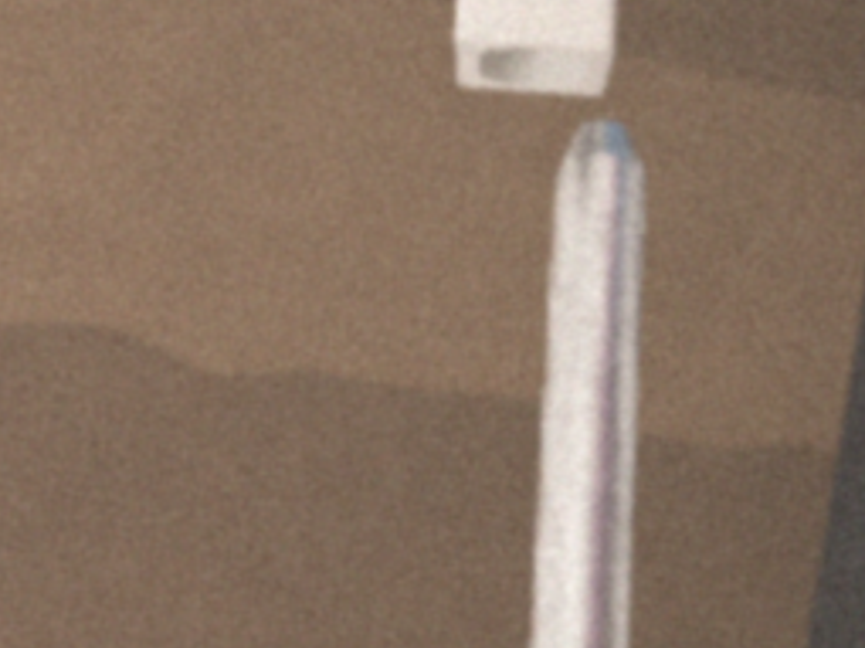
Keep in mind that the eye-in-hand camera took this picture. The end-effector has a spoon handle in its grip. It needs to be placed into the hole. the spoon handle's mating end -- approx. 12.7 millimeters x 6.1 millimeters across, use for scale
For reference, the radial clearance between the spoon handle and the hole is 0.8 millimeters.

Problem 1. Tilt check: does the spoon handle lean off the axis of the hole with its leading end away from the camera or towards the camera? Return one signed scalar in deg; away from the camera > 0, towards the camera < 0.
+19
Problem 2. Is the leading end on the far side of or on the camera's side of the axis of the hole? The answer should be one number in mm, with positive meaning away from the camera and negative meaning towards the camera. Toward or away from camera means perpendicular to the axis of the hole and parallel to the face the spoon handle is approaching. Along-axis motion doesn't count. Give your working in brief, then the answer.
Leading end at (601, 146), hole at (532, 68)
Gap along the axis ≈ 4.3 mm
Pushed straight in, it lands at (605, 86)
Its miss has a component of 12.6 px away from the camera
Scale that way ≈ 2.6 px/mm
Offset = 12.6 / 2.6 = 4.8 mm
Final answer: +4.8
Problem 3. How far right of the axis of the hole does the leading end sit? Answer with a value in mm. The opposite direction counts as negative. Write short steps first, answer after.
Leading end at (601, 146), hole at (532, 68)
Gap along the axis ≈ 4.3 mm
Pushed straight in, it lands at (605, 86)
Its miss has a component of 73.7 px right
Scale that way ≈ 14.12 px/mm
Offset = 73.7 / 14.12 = 5.2 mm
Final answer: +5.2
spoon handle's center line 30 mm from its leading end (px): (583, 541)
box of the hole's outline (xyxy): [477, 48, 588, 87]
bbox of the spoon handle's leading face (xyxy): [575, 121, 628, 171]
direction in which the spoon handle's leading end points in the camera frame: [0.04, -0.95, 0.30]
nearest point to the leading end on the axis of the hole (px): (528, 131)
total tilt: 19°
